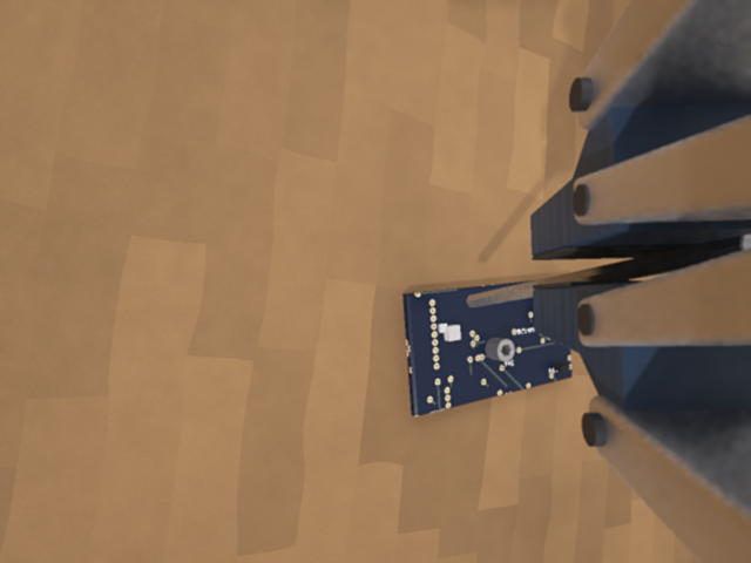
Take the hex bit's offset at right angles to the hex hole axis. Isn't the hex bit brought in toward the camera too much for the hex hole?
Yes
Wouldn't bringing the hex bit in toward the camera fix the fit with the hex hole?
No
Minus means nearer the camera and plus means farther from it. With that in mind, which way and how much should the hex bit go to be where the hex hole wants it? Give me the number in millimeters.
+21.6 mm
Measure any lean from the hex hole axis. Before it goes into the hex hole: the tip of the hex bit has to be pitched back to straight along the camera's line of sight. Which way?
Toward the lens
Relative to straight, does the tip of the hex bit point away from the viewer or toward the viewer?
away
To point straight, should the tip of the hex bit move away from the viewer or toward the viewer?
toward
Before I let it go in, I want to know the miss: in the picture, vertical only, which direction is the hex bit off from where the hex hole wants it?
Up
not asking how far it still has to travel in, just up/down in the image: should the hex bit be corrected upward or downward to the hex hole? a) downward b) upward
a
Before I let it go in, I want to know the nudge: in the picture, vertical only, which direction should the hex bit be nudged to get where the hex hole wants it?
Down
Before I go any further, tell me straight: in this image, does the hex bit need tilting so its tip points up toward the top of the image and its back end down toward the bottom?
Yes
